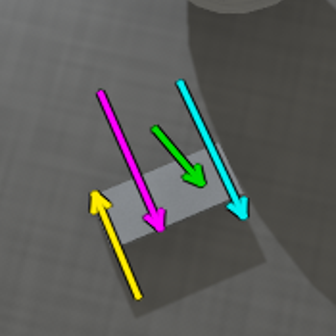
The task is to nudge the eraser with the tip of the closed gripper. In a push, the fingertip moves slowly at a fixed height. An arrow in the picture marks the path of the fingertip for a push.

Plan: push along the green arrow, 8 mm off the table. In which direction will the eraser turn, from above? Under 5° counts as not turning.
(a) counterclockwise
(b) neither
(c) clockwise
c
